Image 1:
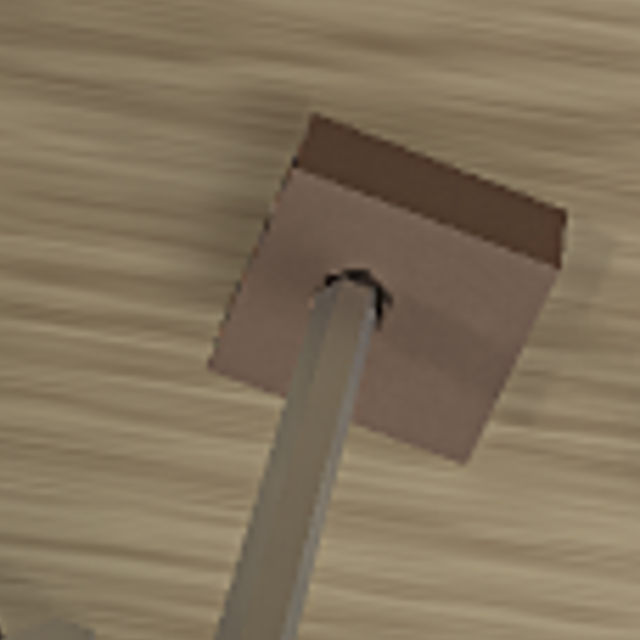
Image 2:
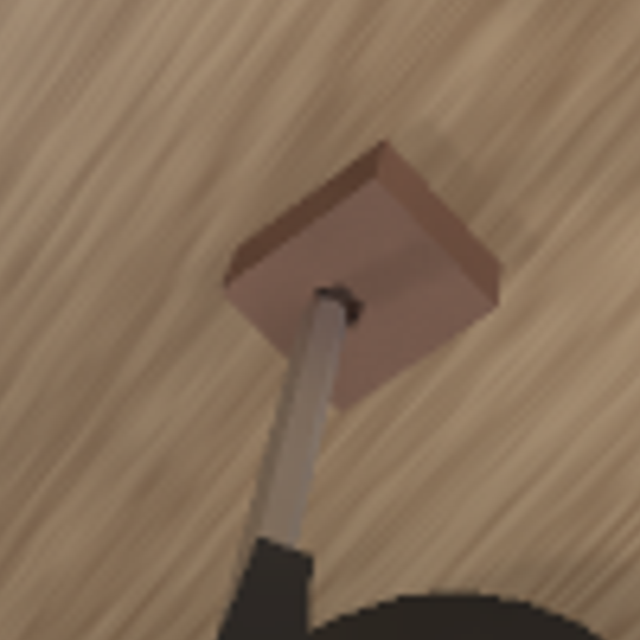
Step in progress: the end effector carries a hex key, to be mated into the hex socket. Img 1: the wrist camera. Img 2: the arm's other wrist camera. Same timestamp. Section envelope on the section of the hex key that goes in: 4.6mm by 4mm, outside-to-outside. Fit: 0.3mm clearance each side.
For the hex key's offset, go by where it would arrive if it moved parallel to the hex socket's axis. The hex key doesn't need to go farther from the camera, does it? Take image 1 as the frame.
Yes, it does.
